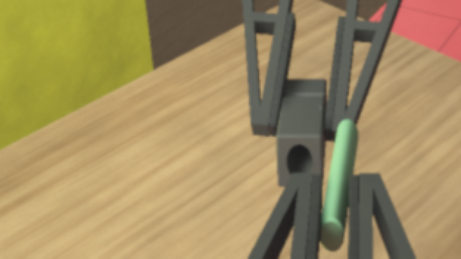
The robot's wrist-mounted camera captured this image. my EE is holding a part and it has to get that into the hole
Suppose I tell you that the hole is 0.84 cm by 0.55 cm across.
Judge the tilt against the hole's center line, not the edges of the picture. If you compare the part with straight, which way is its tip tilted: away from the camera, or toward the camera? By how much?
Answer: Toward the camera, 4 degrees
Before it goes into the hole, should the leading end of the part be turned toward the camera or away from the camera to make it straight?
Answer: away
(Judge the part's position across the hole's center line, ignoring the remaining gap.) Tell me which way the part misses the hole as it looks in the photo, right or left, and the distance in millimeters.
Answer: Right, 9.5 millimeters
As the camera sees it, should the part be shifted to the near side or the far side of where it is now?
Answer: the far side
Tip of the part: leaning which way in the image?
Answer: Right
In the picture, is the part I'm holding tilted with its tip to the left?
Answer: No
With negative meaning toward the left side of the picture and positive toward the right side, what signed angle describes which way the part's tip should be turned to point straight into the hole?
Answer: -5°
